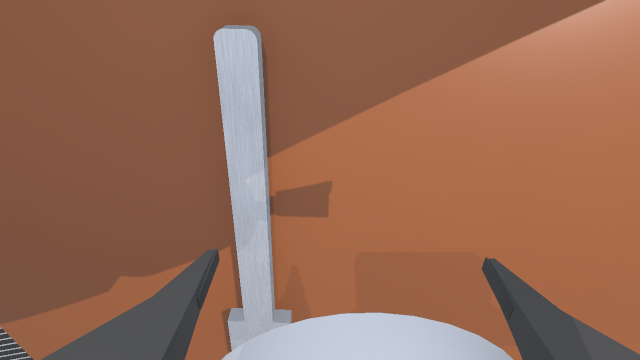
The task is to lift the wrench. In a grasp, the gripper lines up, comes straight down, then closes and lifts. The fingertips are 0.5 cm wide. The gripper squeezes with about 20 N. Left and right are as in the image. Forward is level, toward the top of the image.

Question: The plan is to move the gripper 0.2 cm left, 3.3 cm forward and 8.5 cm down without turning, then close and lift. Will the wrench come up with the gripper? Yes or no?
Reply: No
